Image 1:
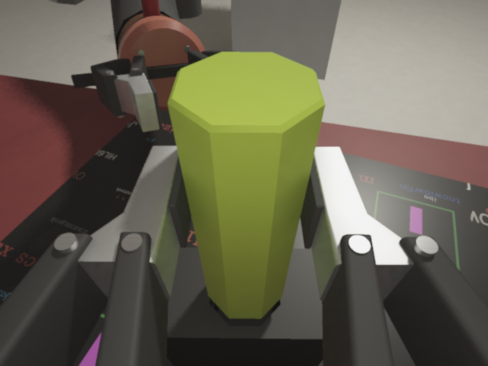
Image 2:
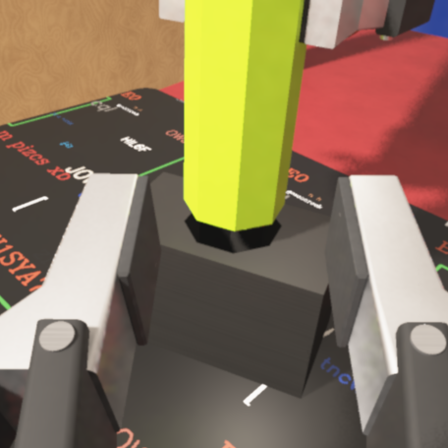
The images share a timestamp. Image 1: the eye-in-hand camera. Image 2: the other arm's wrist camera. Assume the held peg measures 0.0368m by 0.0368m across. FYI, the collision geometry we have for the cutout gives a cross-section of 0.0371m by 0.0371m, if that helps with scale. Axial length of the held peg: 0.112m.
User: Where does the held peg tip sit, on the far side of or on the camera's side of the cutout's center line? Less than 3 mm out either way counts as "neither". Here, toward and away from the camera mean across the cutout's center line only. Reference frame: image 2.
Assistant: neither
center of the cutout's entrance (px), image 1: (245, 290)
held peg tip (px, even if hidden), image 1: (245, 282)
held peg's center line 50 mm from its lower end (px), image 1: (245, 226)
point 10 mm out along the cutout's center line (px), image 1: (245, 281)
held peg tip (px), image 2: (234, 204)
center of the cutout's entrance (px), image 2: (233, 223)
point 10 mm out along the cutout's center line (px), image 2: (234, 202)
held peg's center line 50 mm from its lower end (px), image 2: (243, 80)
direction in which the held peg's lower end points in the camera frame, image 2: [-0.07, 0.81, 0.59]
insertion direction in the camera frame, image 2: [-0.07, 0.81, 0.59]
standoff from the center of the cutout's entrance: 9 mm
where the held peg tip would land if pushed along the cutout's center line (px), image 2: (233, 223)
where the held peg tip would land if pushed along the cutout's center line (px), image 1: (245, 289)
